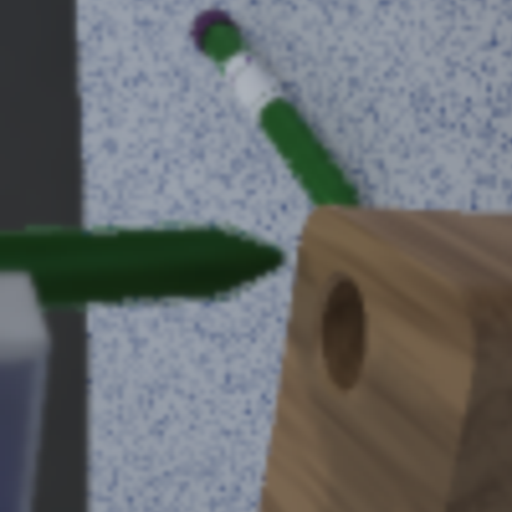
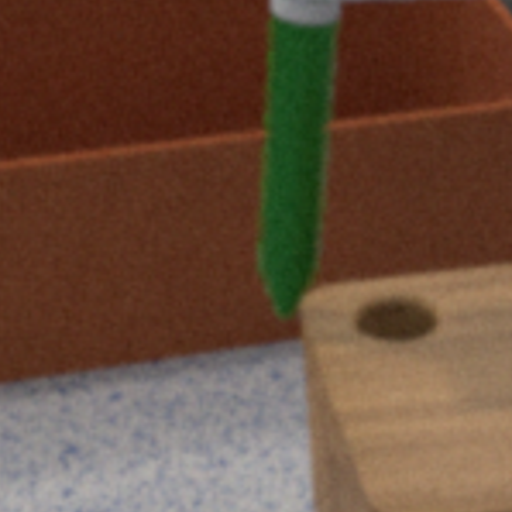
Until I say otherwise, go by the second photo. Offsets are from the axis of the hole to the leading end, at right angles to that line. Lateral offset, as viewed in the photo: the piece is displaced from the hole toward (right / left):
Left
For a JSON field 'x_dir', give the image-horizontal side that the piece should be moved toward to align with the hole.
right
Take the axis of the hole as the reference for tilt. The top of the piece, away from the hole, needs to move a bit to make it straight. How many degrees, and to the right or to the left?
7° to the left
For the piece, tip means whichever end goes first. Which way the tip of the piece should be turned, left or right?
It should be turned to the right.
